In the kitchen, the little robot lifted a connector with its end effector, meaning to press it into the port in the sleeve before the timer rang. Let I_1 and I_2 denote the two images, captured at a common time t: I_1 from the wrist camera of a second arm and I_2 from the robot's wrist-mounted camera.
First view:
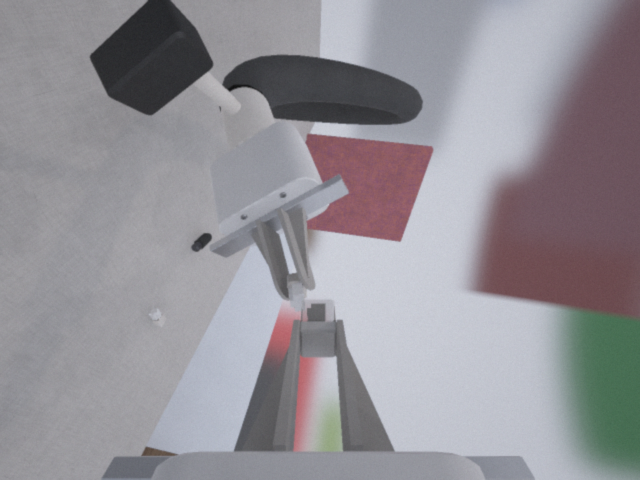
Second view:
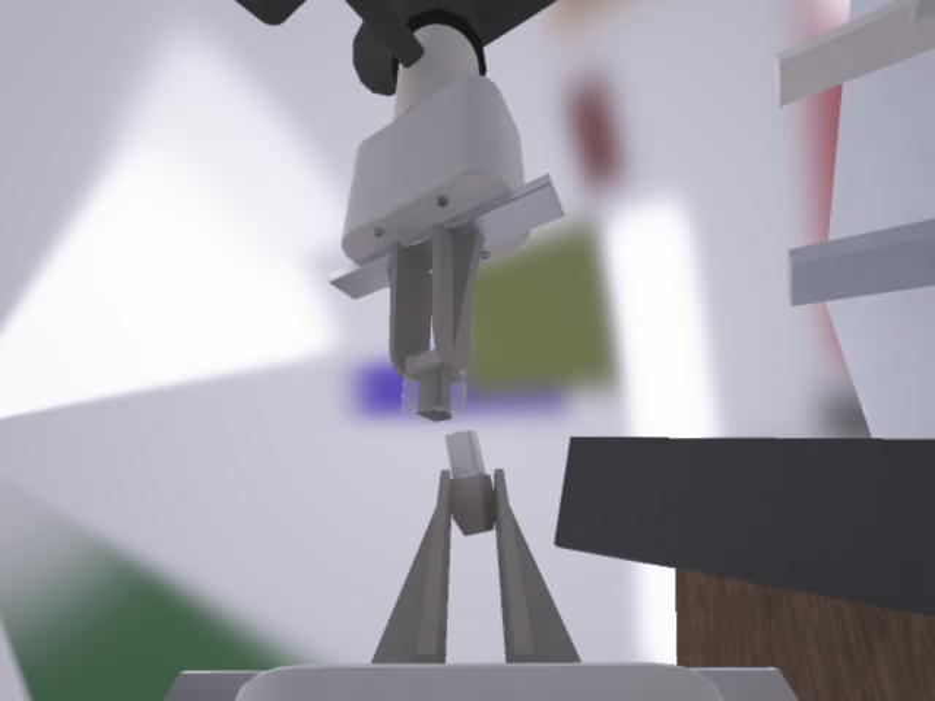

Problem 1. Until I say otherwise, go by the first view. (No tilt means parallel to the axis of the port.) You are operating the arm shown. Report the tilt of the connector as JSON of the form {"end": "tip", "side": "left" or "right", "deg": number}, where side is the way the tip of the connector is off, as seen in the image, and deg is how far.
{"end": "tip", "side": "right", "deg": 8}
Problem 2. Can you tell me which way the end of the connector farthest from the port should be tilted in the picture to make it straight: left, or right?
Right
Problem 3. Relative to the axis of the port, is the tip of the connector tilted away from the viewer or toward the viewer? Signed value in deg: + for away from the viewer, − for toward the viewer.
-6
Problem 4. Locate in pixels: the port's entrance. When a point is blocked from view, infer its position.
[318, 312]
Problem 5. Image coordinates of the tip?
[299, 303]
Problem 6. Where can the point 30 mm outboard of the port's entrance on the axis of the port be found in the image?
[318, 283]
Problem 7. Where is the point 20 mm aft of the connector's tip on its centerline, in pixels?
[297, 287]
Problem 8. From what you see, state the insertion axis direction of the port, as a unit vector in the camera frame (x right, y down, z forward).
[0.00, 0.45, -0.89]
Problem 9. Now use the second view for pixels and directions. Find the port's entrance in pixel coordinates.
[434, 416]
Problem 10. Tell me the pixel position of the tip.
[460, 434]
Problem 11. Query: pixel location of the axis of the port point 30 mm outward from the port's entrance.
[432, 499]
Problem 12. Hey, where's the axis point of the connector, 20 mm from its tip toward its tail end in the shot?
[471, 492]
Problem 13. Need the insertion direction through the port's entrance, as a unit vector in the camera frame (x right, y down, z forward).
[-0.01, -0.91, 0.42]
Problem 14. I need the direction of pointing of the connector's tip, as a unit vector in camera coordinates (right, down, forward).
[-0.19, -0.90, 0.40]
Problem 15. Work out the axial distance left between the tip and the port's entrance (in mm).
9
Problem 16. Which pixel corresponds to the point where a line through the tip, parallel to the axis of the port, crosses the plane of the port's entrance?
[460, 411]
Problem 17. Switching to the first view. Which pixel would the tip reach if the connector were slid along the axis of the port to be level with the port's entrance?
[298, 313]
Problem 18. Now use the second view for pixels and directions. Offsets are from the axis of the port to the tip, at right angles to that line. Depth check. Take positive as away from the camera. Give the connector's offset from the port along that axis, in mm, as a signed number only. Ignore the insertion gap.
-6
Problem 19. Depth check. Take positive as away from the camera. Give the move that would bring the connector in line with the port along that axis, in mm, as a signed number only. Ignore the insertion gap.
+6
